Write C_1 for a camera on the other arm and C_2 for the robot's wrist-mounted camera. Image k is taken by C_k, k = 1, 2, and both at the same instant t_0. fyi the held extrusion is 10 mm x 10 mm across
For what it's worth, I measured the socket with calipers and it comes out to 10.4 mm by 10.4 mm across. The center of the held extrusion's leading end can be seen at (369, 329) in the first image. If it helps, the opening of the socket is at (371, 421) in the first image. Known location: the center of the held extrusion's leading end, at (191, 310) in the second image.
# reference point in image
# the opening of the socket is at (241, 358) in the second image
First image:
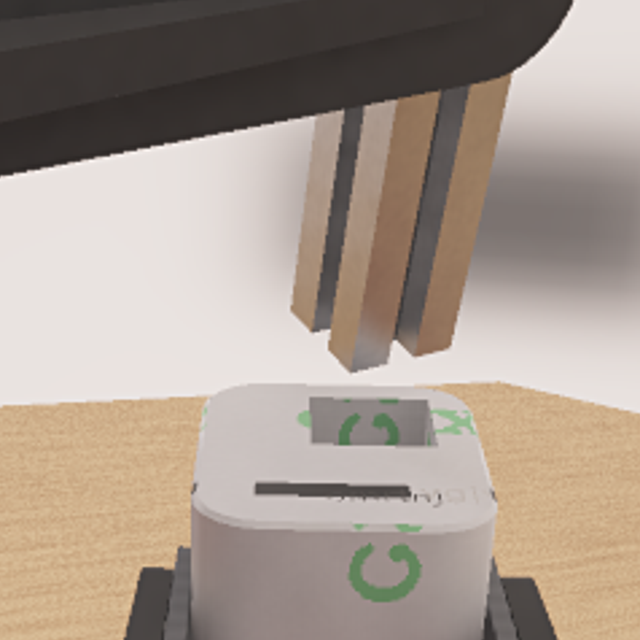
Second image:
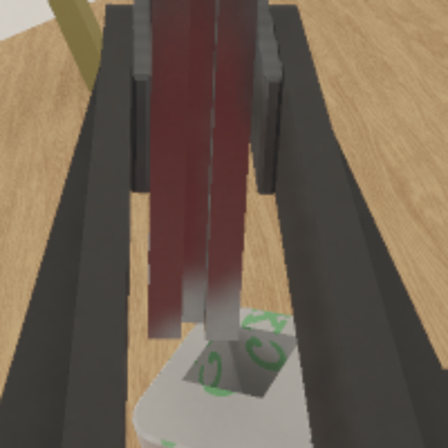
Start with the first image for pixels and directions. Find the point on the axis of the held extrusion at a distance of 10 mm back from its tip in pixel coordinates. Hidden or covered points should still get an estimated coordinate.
(388, 223)
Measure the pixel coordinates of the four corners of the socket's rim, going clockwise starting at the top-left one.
(309, 397), (428, 399), (438, 447), (310, 444)
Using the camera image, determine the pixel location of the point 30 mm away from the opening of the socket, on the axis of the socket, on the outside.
(395, 40)
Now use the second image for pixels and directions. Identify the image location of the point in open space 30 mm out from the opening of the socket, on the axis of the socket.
(182, 136)
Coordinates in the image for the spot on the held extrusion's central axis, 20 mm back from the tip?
(196, 163)
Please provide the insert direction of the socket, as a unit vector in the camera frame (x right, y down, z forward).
[0.25, 0.87, 0.43]
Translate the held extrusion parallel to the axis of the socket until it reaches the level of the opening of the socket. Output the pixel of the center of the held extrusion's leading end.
(203, 352)
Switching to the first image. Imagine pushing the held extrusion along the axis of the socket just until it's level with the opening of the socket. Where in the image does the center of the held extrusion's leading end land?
(365, 399)
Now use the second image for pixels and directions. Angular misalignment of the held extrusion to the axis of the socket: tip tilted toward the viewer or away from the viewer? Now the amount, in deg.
away, 5°
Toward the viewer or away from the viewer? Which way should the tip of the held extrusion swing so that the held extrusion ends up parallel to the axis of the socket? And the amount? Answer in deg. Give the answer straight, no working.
toward, 5°
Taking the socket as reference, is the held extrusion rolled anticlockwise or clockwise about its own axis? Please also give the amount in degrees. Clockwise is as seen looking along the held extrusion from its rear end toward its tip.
anticlockwise, 31°
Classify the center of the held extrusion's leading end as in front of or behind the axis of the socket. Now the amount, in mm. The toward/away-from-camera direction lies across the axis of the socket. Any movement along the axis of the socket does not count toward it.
behind, 2.8 mm
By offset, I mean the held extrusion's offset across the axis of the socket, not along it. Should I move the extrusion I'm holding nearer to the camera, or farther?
I should move it nearer.
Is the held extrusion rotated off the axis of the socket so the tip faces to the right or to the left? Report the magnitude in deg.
left, 14°
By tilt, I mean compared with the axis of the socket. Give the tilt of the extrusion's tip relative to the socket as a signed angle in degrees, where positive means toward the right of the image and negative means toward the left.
-14°
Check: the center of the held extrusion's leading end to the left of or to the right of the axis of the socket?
left
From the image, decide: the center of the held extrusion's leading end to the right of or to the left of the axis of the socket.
left
